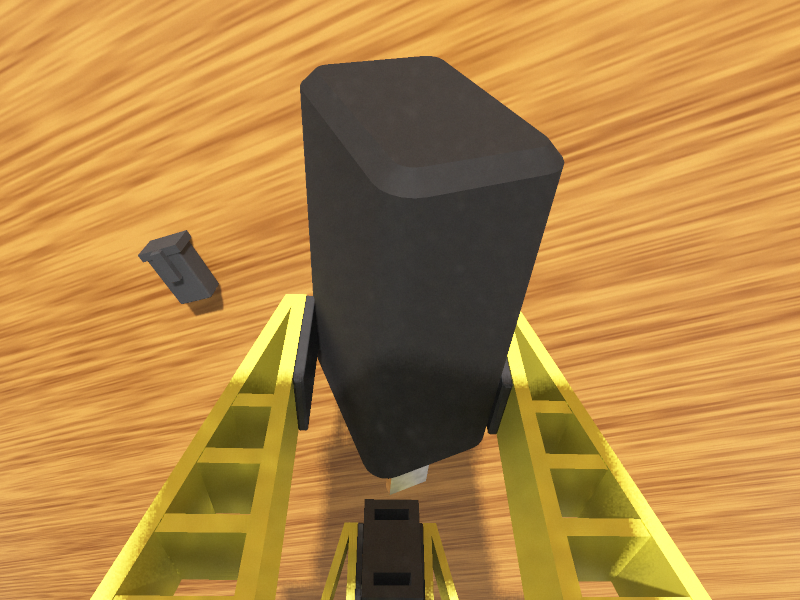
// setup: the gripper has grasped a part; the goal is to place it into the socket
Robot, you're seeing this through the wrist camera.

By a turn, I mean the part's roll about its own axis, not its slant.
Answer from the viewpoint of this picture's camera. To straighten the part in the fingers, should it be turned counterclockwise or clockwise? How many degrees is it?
clockwise, 23°
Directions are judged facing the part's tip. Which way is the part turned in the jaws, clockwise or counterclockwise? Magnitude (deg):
clockwise, 23°
